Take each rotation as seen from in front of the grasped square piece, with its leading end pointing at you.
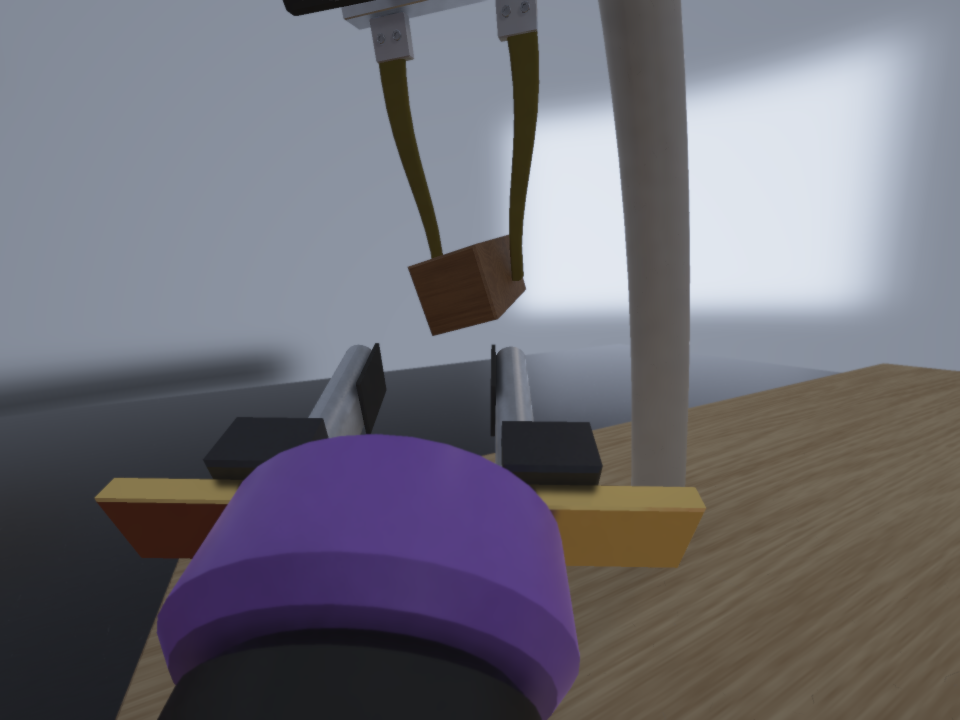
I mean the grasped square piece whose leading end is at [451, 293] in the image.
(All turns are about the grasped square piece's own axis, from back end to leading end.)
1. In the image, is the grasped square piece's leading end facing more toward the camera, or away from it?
toward
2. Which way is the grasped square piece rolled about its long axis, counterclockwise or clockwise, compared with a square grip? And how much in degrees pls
counterclockwise, 13.1°
